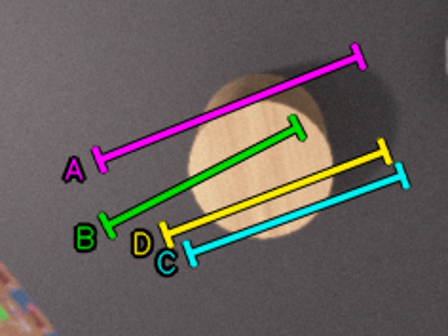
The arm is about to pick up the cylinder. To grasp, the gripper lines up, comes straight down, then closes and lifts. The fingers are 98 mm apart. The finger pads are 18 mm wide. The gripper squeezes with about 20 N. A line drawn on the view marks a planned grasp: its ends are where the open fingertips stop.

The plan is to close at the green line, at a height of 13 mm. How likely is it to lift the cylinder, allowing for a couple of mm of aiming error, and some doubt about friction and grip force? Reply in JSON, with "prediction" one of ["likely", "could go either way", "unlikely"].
{"prediction": "unlikely"}
